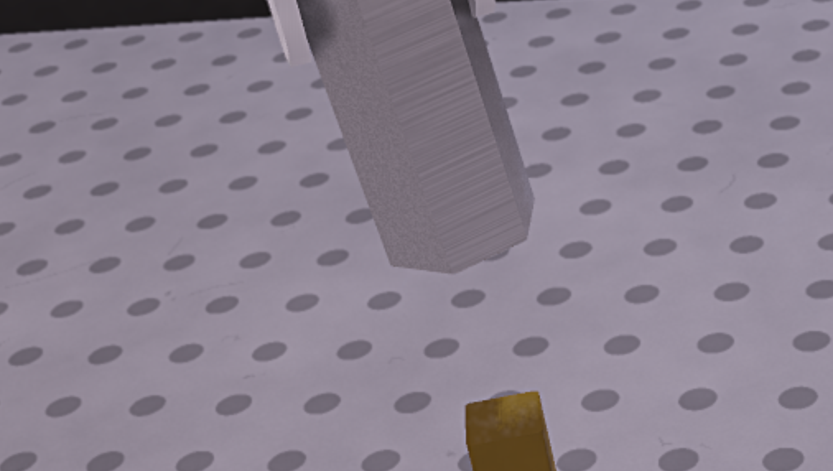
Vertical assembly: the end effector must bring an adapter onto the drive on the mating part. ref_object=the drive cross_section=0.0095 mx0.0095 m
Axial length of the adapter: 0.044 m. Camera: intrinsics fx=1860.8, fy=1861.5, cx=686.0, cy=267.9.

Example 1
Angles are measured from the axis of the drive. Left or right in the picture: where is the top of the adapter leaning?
Left
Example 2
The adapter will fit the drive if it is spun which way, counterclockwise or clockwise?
clockwise
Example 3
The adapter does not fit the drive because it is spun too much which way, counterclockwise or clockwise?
counterclockwise
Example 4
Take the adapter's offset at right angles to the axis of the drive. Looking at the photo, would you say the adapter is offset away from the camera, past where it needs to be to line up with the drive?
Yes
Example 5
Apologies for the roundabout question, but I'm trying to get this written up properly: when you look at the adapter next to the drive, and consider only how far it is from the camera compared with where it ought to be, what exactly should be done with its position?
Move it closer to the camera
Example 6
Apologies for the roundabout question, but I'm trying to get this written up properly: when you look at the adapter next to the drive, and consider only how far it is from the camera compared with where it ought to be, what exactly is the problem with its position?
It's too far from the camera
